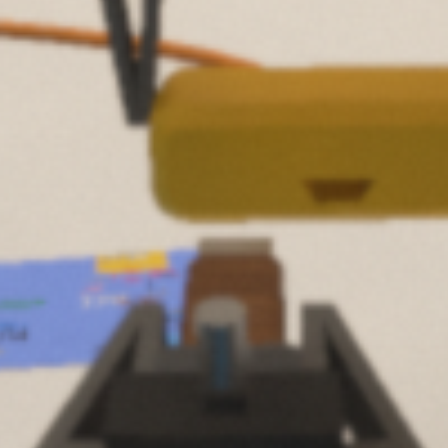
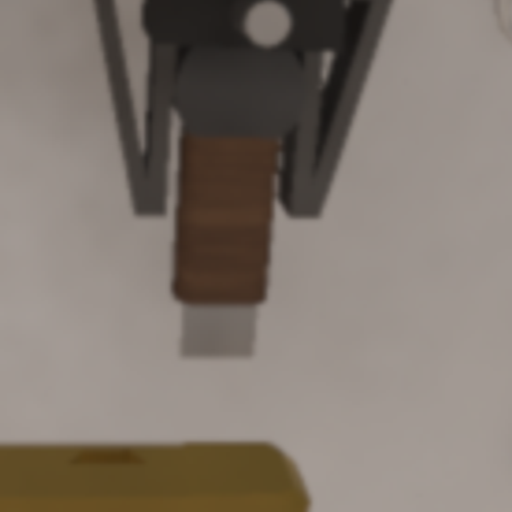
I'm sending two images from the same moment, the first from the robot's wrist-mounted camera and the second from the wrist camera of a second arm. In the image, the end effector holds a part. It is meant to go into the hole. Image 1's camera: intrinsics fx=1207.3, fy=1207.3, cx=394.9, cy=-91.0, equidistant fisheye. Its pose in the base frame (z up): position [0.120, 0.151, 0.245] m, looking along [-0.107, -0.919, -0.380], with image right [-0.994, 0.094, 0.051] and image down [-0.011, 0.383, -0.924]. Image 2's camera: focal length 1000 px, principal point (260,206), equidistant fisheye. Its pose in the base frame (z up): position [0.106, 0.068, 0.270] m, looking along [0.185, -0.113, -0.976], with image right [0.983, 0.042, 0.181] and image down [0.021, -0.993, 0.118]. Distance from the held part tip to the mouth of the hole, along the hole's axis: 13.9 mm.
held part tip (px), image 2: (215,353)
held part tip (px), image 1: (236,247)

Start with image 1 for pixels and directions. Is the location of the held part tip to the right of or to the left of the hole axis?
left
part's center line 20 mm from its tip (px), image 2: (225,193)
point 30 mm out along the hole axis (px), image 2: (111,227)
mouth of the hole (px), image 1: (338,190)
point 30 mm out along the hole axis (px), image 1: (354,310)

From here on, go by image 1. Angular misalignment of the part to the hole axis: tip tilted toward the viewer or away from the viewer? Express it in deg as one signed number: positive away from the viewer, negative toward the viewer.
0
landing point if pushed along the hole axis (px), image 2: (209,452)
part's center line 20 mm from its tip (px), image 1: (233,337)
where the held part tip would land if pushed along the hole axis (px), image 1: (238,197)

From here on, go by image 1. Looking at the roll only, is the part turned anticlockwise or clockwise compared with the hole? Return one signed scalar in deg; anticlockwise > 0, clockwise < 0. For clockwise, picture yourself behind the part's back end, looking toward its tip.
+1

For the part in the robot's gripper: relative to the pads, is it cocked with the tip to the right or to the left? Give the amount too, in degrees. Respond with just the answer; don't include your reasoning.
0°
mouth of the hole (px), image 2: (106,457)
